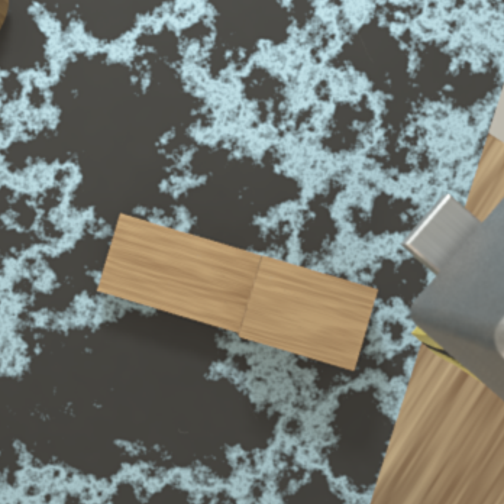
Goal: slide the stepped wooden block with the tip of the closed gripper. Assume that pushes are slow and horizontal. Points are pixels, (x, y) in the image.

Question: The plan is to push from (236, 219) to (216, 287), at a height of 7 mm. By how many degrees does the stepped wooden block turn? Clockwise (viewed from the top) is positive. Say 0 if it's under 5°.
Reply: -28
